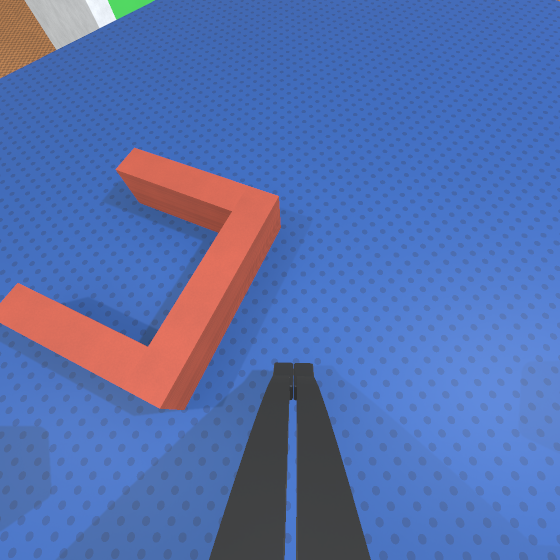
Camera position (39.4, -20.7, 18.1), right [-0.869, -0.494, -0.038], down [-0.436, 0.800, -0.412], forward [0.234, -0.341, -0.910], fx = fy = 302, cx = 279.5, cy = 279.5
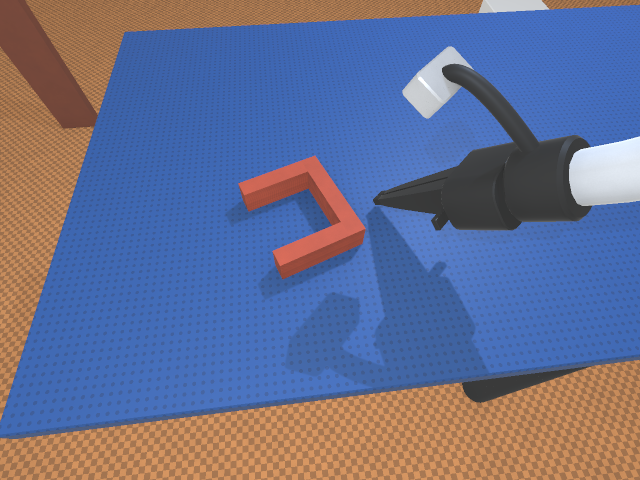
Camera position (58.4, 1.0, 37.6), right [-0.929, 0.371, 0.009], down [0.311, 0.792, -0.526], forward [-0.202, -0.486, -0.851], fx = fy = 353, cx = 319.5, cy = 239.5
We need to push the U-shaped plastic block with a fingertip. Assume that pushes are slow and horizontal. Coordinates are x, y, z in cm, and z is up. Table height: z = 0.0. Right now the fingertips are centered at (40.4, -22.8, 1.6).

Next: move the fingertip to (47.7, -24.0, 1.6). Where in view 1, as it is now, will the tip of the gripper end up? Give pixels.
(196, 290)

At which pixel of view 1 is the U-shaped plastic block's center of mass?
(173, 272)

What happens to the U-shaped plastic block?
It slides along with almost no turn.

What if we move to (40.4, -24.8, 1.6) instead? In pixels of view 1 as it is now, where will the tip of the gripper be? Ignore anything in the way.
(311, 336)

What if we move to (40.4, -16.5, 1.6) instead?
(228, 491)
